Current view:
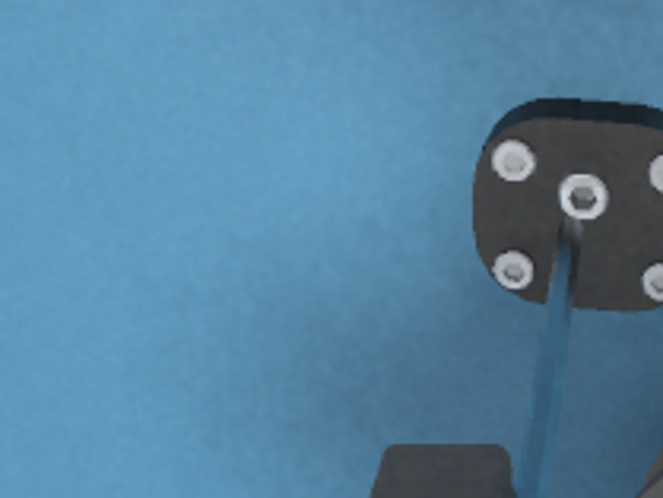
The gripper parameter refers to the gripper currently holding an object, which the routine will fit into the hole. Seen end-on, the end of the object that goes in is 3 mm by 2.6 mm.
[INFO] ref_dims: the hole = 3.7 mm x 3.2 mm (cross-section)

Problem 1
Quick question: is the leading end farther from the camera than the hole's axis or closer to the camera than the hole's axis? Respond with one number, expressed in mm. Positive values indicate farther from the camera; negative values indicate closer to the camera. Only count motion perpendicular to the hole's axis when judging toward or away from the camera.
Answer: 1

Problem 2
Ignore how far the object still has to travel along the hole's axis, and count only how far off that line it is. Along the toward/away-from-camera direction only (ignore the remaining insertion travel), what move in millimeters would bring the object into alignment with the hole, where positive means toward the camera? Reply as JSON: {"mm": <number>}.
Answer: {"mm": 1}

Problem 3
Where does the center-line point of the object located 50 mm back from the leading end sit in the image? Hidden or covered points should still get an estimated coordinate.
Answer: (540, 435)

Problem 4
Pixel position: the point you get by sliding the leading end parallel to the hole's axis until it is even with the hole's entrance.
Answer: (575, 207)

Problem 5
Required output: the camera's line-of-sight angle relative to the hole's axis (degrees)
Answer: 25 degrees

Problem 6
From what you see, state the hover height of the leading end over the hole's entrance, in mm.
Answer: 5 mm

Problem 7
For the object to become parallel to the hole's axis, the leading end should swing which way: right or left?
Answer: Right

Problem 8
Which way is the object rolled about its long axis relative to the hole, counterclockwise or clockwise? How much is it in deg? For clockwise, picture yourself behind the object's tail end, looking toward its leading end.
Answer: Can't tell exactly from this view: probably between 1 degree clockwise and 32 degrees counterclockwise. A closer look or another angle would help.

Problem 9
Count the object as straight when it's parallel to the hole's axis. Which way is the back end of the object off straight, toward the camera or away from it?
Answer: Toward the camera, by 3°.

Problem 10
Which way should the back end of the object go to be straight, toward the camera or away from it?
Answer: Away from the camera, by 3°.

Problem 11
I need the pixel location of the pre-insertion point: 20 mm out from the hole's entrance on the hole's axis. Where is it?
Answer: (567, 273)

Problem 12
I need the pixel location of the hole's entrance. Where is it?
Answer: (582, 199)

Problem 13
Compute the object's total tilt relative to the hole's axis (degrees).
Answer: 4 degrees
